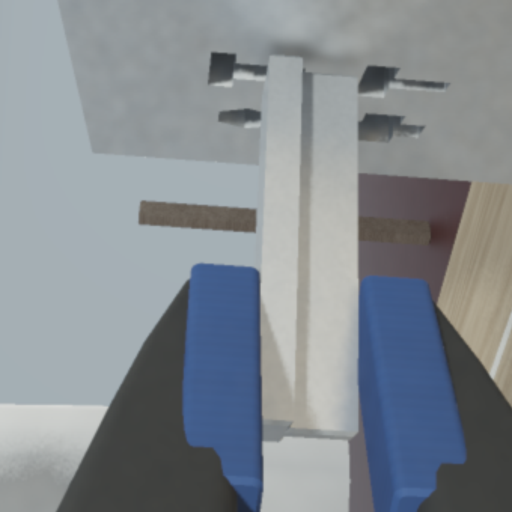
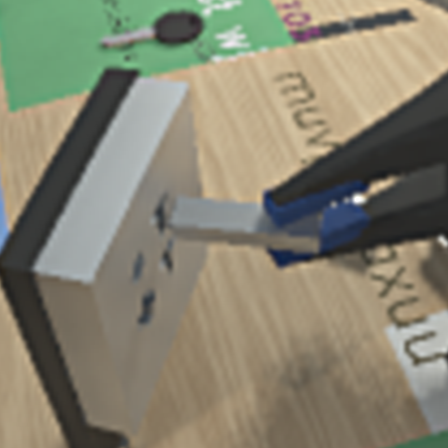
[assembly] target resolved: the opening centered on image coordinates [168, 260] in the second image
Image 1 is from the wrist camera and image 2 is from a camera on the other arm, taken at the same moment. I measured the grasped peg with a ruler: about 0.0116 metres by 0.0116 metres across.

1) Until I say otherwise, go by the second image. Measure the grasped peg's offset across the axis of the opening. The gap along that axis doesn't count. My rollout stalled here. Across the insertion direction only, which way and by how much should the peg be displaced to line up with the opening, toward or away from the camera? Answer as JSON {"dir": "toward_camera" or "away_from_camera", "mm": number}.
{"dir": "away_from_camera", "mm": 7}
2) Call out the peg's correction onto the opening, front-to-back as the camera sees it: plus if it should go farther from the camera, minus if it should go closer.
+7 mm
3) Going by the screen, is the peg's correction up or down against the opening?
The correction is down on the screen.
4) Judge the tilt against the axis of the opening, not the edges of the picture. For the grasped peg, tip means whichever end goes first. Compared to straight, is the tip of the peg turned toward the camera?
Yes
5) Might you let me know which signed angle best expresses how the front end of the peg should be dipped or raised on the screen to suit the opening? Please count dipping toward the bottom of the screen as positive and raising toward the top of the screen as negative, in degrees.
-5°
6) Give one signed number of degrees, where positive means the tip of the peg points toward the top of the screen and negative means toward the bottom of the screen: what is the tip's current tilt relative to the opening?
-5
